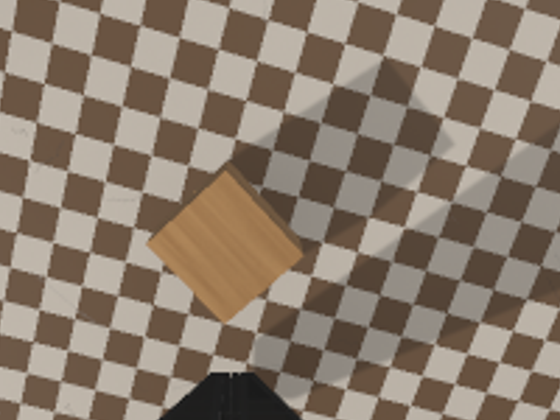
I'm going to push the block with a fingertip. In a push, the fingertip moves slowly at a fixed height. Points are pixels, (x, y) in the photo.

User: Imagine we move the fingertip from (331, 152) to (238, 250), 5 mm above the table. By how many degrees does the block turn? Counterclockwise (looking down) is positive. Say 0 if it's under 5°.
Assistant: -42
